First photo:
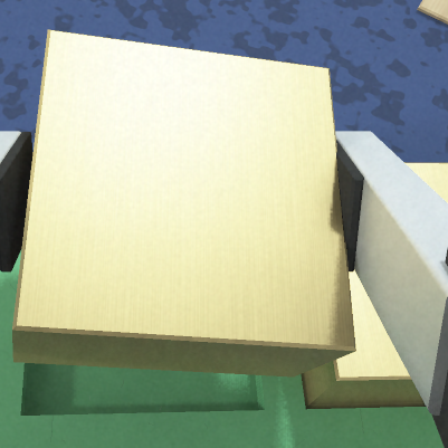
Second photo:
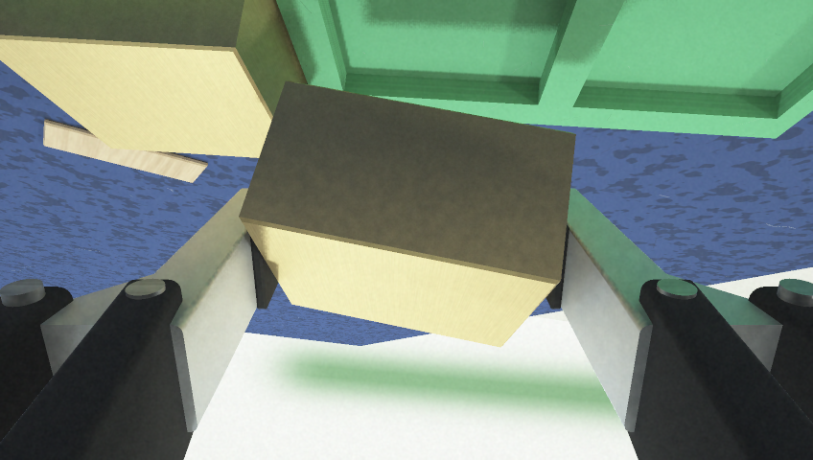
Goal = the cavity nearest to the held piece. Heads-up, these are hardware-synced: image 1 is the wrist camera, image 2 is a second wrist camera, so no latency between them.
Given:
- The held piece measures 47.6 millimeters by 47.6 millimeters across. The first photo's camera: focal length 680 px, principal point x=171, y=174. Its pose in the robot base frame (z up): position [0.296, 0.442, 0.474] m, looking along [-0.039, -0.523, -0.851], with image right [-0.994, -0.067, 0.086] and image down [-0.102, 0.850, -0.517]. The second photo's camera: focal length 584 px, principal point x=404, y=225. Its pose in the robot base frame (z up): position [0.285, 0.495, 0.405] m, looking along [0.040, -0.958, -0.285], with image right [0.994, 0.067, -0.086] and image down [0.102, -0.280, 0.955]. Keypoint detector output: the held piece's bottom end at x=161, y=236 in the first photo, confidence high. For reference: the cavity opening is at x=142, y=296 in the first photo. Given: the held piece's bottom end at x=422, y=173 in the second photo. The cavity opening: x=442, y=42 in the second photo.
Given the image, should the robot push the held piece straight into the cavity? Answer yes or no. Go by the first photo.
No. Swing the held piece's back end 7.4 degrees to the left and 5.4 degrees away from the viewer, pivoting on its leading end. Twist it 2.5 degrees anticlockwise, as seen from its back end. Move the held piece 1.9 mm to the left. Then guide it straight in.

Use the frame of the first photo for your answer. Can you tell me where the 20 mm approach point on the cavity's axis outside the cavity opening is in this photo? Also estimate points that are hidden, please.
x=147, y=259

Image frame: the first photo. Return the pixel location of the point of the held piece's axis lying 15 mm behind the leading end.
x=178, y=206

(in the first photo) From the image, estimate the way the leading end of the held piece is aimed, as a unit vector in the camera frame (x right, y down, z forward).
[-0.20, 0.41, 0.89]

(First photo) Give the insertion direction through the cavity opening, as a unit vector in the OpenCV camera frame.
[-0.09, 0.52, 0.85]

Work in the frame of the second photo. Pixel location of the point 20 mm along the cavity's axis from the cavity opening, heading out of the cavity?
x=435, y=127

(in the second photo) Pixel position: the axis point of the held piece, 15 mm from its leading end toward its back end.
x=407, y=242

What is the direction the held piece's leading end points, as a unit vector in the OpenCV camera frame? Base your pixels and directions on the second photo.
[0.20, -0.90, 0.38]

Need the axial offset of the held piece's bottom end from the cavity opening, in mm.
30.3

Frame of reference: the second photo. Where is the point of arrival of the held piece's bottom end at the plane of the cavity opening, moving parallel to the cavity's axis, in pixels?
x=433, y=41

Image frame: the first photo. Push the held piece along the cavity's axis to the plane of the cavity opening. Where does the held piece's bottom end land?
x=151, y=296
